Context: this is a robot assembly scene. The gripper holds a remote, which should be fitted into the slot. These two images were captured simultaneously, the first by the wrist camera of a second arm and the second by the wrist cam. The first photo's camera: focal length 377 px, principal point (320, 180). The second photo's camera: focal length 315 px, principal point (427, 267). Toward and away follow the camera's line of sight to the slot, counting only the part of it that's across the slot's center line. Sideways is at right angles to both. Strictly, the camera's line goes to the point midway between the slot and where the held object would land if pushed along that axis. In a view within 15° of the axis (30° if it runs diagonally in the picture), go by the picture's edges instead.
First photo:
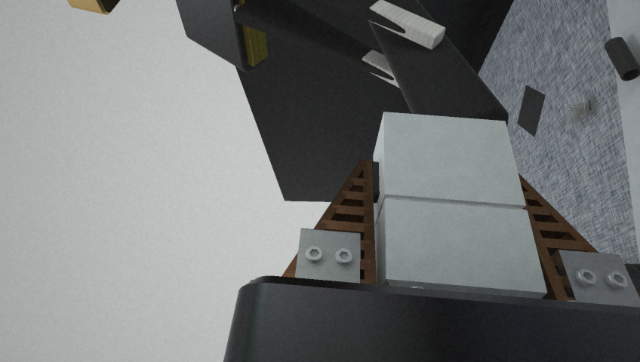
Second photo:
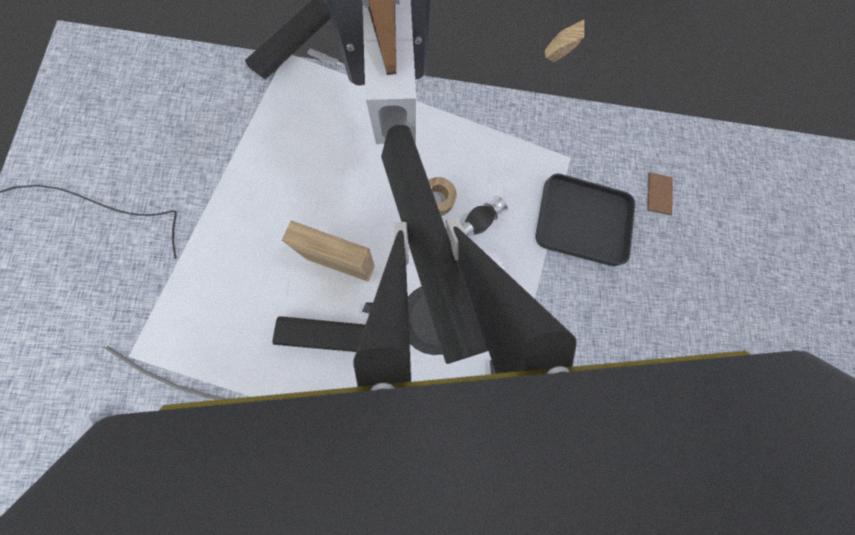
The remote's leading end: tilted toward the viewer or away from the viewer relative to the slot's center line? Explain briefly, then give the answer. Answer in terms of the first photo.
Leading end at (467, 132)
50 mm back along its center line: (428, 69)
If it were straight, that would be at (453, 47)
The difference has a component of 13.3 px away from the viewer
At about 1.7 px/mm, that's 13.3 / 1.7 = 7.8 mm
Its back end leans asin(7.8 / 50) = 9° that way, so its leading end points toward the viewer
So: toward
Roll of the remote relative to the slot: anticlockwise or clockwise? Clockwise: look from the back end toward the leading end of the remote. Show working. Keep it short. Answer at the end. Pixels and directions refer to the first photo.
Across its leading end, its midline runs from (429, 143) to (507, 121)
Matched to the slot, that would run from (430, 134) to (504, 131)
So it's rolled about 18° clockwise
So: clockwise
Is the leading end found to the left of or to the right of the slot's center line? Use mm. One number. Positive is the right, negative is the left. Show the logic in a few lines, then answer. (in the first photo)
Leading end at (467, 132), slot at (433, 139)
Gap along the axis ≈ 4.3 mm
Pushed straight in, it lands at (469, 141)
Its miss has a component of 34.9 px to the right
Scale that way ≈ 2.85 px/mm
Offset = 34.9 / 2.85 = 12.2 mm
So: 12.2
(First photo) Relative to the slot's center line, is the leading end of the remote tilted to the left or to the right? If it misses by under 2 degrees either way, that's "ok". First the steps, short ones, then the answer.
Leading end at (467, 132)
50 mm back along its center line: (428, 69)
If it were straight, that would be at (453, 47)
The difference has a component of 27.6 px to the left
At about 2.31 px/mm, that's 27.6 / 2.31 = 11.9 mm
Its back end leans asin(11.9 / 50) = 14° that way, so its leading end points to the right
So: right
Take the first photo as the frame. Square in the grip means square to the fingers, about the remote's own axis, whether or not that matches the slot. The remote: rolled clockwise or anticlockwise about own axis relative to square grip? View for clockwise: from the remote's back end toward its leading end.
clockwise
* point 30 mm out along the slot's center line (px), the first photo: (428, 83)
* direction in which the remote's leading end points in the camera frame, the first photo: [0.09, 0.69, -0.72]
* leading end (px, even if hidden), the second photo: (394, 143)
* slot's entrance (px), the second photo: (393, 123)
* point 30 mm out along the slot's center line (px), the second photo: (396, 173)
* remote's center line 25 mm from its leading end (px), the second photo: (406, 176)
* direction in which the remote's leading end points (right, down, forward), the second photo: [-0.30, -0.91, 0.29]
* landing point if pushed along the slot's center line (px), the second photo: (394, 136)
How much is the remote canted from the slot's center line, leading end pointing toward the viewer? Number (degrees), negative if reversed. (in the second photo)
-10
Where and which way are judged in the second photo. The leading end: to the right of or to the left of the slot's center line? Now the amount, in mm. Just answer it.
right, 0.1 mm
